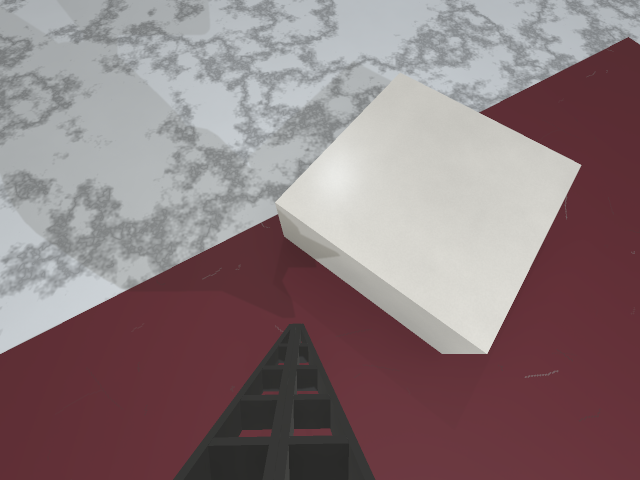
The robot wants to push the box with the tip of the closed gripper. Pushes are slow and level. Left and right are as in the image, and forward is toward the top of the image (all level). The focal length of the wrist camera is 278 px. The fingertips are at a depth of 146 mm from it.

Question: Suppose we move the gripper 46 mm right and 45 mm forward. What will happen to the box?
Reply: It slides along with almost no turn.

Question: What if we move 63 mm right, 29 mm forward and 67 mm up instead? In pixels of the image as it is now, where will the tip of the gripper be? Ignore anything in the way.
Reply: (468, 224)
